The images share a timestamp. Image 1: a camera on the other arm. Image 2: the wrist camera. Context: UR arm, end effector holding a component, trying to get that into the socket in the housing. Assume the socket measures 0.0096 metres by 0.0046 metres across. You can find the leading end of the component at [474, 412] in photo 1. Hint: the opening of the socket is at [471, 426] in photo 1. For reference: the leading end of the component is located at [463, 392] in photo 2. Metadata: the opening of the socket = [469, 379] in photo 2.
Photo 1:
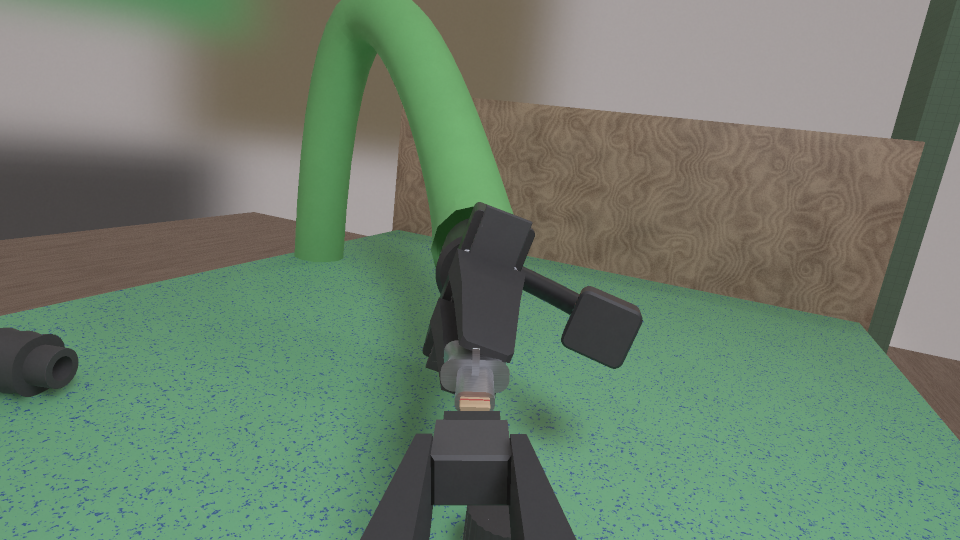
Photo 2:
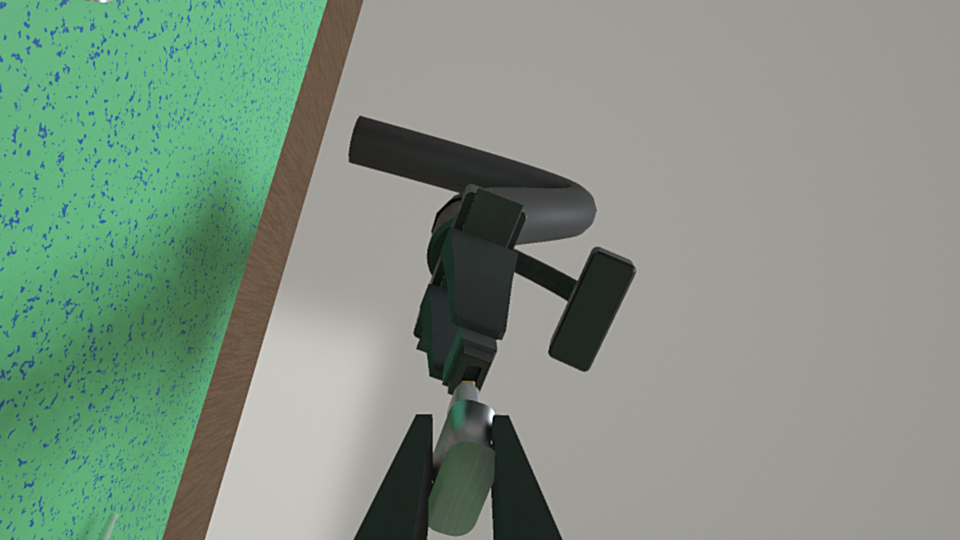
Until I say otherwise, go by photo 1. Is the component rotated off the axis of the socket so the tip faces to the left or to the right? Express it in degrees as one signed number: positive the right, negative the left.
0
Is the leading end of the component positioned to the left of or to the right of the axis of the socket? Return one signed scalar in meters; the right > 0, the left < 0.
0.0007
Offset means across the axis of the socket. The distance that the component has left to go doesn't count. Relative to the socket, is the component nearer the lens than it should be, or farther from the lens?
Farther
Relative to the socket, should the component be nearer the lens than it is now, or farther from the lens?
Nearer
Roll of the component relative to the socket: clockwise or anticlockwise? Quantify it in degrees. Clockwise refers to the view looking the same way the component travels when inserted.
2 degrees anticlockwise
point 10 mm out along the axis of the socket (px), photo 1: [472, 408]
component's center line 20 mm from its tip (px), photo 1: [475, 382]
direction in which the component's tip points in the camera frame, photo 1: [0.00, 0.21, -0.98]
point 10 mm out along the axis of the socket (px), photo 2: [469, 395]
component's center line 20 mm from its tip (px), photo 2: [462, 431]
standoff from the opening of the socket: 0.0113 m
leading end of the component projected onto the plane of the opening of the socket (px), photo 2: [464, 375]
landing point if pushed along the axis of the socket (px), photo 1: [474, 433]
